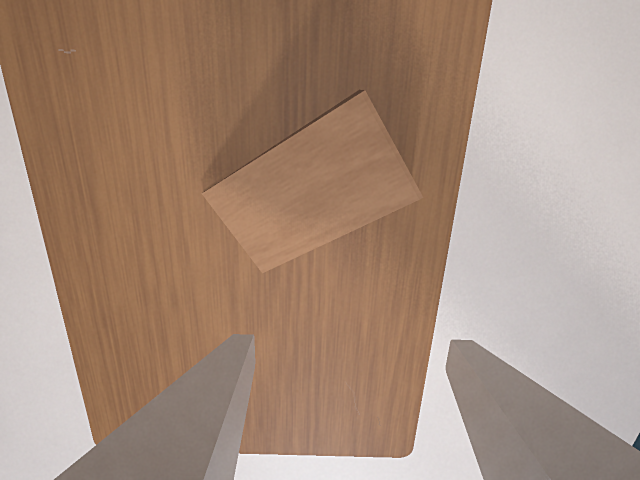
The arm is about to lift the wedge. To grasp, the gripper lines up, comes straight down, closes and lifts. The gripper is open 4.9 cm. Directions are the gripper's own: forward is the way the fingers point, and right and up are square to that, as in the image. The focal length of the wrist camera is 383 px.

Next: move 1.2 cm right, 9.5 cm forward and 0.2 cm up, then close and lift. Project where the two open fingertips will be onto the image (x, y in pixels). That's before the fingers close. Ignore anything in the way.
[311, 219] and [412, 222]

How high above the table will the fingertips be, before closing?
1.6 cm

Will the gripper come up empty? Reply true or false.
true
